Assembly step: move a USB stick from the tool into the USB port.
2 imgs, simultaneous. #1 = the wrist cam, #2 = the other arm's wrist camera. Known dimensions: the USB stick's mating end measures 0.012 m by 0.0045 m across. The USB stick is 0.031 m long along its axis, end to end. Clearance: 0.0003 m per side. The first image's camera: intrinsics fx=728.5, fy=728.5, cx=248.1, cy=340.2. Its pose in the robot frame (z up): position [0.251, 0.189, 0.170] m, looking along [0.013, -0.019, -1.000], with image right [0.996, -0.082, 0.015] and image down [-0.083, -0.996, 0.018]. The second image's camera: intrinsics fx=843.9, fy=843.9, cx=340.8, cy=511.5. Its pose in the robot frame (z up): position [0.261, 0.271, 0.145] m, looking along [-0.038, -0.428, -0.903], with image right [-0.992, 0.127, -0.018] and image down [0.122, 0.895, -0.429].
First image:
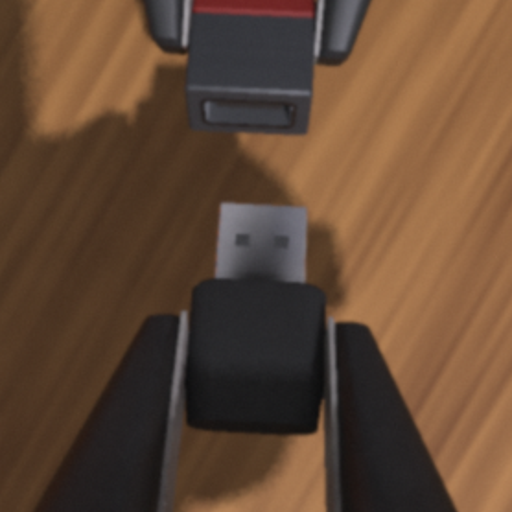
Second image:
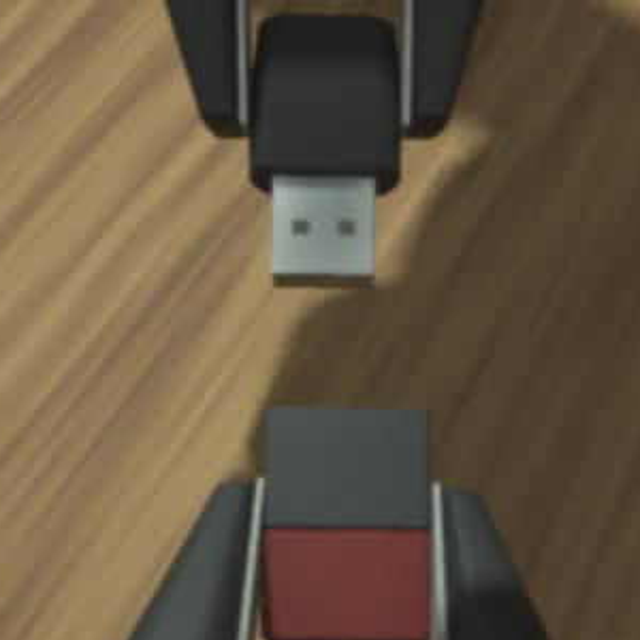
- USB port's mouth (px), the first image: (248, 113)
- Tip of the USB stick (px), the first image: (263, 211)
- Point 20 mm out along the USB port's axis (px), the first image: (240, 236)
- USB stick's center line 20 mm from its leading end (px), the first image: (256, 346)
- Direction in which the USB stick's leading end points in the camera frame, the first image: [0.05, -0.94, 0.33]
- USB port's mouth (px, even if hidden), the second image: (347, 418)
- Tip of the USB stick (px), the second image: (323, 282)
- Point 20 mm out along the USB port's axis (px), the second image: (349, 252)
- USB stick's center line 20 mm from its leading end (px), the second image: (325, 119)
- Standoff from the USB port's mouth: 16.1 mm
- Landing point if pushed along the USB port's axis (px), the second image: (321, 417)
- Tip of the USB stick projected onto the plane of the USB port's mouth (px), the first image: (268, 113)

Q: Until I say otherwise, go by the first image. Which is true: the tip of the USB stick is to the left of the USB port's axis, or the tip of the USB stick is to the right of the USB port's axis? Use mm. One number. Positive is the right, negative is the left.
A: 3.0

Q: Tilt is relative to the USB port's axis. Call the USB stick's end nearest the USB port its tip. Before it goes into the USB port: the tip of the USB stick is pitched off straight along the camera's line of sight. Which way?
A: Away from the lens

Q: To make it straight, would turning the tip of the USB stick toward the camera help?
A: Yes

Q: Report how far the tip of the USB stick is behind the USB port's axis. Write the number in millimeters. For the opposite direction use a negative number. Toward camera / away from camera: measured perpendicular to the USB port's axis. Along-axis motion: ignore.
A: -0.4
